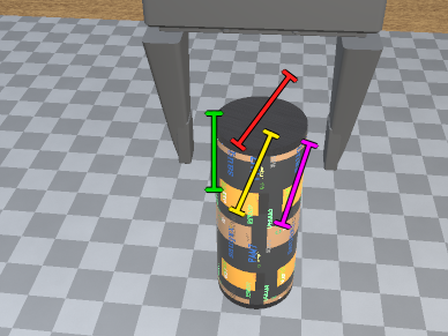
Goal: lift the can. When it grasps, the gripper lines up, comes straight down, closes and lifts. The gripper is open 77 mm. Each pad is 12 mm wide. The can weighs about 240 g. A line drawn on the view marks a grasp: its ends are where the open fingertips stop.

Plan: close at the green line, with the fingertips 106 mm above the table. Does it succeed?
No
